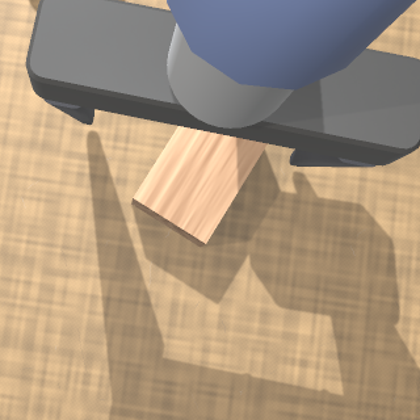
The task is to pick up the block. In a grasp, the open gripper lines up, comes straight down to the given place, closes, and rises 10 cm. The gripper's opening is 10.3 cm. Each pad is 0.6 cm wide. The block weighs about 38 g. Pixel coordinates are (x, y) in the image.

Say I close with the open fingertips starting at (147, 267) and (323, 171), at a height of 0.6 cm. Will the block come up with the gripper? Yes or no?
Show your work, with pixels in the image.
Way in: clear.
The fingers overlap it by 1.8 cm from their tips.
They meet a corner or a slope.
That's too steep for friction to hold.
Answer: No
